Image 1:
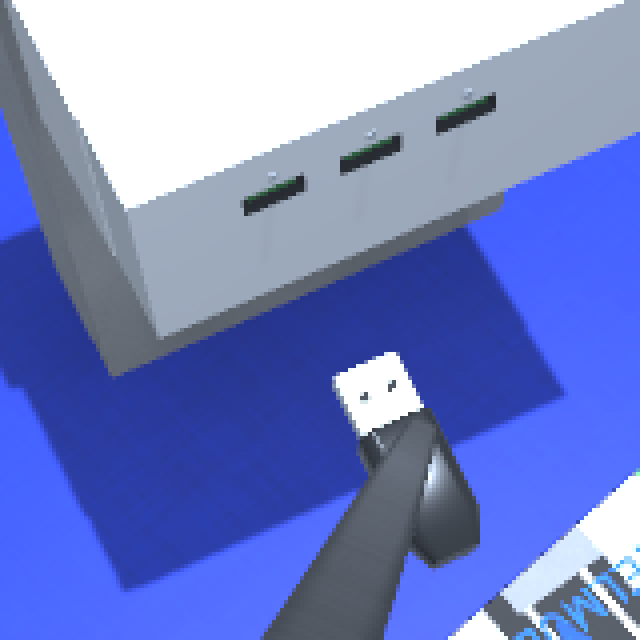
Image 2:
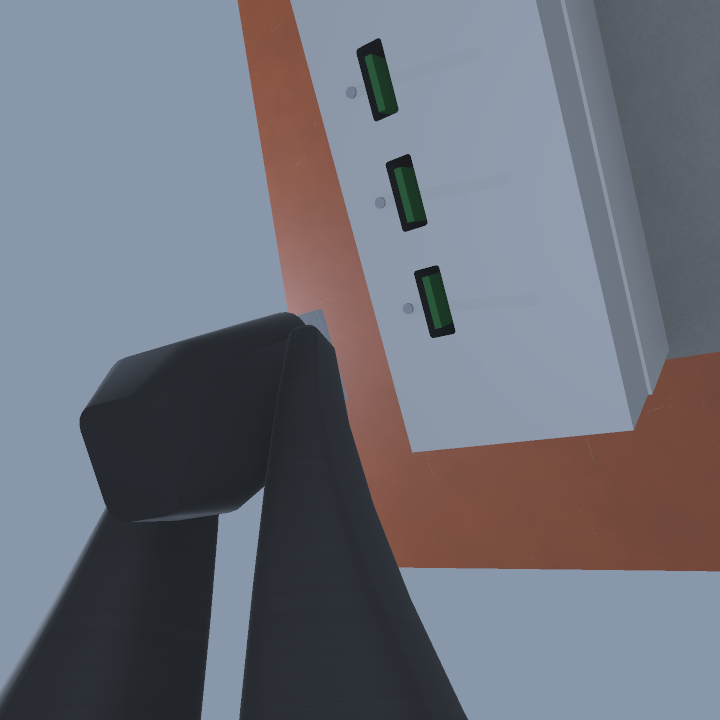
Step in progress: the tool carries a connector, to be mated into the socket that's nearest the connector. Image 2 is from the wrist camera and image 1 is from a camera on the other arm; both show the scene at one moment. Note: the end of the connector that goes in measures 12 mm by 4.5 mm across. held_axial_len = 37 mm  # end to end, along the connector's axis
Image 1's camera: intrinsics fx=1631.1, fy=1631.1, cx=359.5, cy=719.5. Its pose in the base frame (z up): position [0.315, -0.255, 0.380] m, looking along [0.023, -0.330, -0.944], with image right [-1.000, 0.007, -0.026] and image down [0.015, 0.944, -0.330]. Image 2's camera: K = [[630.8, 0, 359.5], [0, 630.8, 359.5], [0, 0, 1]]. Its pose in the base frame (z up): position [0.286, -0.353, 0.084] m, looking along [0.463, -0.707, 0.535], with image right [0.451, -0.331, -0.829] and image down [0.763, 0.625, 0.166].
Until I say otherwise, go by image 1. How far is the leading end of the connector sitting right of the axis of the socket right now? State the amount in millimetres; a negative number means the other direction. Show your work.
Tip at (363, 367), socket at (274, 195)
Gap along the axis ≈ 39.2 mm
Pushed straight in, it lands at (268, 200)
Its miss has a component of 7.4 px left
Scale that way ≈ 5.52 px/mm
Offset = 7.4 / 5.52 = 1.3 mm
So: -1.3
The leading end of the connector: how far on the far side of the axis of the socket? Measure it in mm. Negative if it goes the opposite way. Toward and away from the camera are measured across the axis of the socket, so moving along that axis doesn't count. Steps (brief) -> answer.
Image 1: tip at (363, 367), socket at (274, 195)
Image 2: tip at (319, 358), socket at (434, 302)
Let g be the gap along the axis, d the offset away from image 1's camera, and s the offset to the right in image 1
s ≈ -1.3 mm
In image 1 it looks 32.5 mm out along the axis: 0.82 g + 0.57 d = 32.5
In image 2 it looks 15.9 mm out along the axis: 0.42 g - 0.9 d + 0.11 s = 15.9
Solving: g = 39.3 mm, d = 0.5 mm
So: 0.5
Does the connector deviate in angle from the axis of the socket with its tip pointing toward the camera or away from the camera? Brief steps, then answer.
If it were straight, the connector would be seen about 61° from end-on
It's seen about 73° from end-on
Its tail end leans 73 - 61 = 12° away from the camera, so its tip points toward the camera
So: toward
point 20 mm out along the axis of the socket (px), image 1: (321, 278)
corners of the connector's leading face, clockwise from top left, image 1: (333, 376), (395, 349), (392, 358), (331, 385)
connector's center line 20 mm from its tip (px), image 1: (412, 468)
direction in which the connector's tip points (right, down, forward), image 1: [-0.43, -0.90, 0.10]
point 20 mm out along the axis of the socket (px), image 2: (382, 322)
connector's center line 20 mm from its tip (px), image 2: (244, 398)
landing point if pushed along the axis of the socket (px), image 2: (440, 307)
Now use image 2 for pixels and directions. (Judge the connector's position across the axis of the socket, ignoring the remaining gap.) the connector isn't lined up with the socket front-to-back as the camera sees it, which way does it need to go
back, away from the camera
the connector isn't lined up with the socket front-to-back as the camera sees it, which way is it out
forward, toward the camera
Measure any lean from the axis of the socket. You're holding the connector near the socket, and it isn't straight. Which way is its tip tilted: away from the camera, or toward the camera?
away
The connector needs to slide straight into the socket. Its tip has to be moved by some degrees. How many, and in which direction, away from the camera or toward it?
12 degrees, toward the camera.
